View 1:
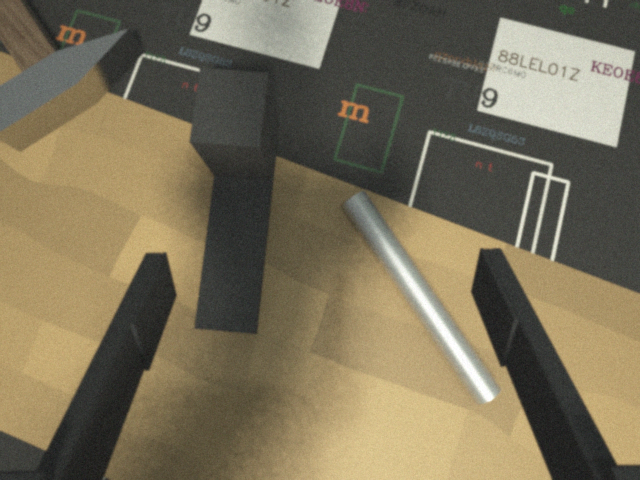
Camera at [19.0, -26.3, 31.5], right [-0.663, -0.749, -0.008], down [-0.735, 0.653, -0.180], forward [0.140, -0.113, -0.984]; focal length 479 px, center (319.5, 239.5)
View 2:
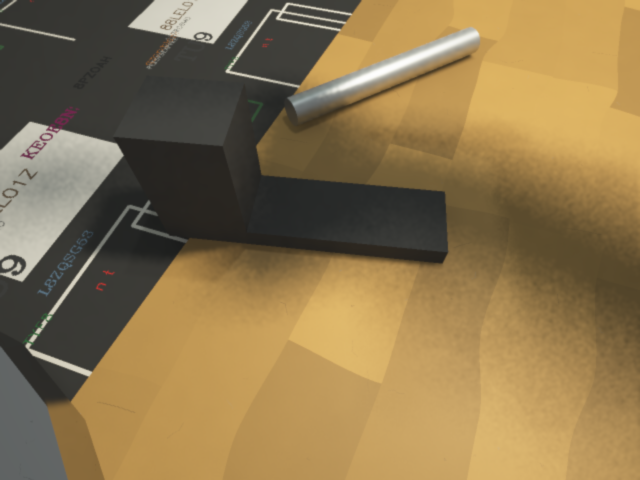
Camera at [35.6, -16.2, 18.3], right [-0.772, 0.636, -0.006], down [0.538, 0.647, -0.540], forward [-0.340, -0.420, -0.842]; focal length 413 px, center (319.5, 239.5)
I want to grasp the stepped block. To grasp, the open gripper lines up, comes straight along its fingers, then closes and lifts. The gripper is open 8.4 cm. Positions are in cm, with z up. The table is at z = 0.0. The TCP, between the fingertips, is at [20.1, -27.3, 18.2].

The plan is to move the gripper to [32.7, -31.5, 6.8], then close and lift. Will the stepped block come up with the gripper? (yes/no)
yes

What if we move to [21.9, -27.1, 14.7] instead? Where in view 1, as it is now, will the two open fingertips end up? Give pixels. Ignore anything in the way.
[165, 251] and [403, 248]

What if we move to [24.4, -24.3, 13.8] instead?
[73, 254] and [298, 251]

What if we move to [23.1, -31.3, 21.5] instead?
[179, 45] and [548, 39]

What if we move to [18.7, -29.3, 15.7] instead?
[268, 276] and [523, 273]

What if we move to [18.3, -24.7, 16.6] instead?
[155, 382] and [436, 379]

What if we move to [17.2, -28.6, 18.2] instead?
[274, 322] and [583, 318]
